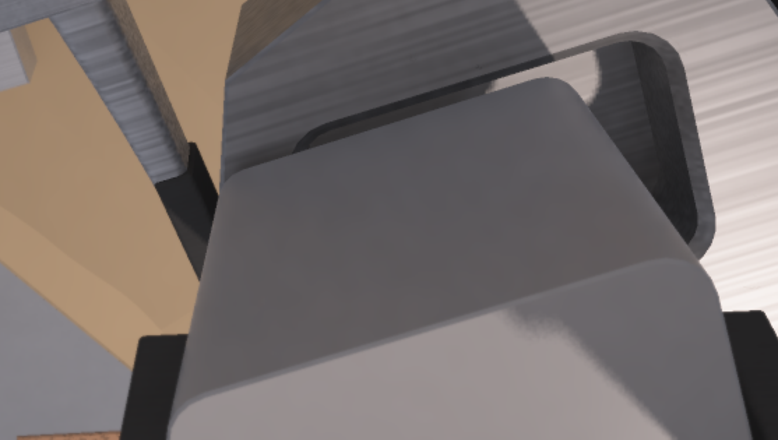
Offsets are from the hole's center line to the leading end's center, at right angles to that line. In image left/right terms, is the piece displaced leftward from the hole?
Yes
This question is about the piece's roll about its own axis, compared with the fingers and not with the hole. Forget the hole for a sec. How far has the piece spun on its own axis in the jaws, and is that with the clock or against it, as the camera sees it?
16 degrees against the clock
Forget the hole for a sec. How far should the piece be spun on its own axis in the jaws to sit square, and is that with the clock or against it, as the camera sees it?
16 degrees with the clock
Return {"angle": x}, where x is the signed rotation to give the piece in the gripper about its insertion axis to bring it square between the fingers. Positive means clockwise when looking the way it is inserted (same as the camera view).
{"angle": 16}
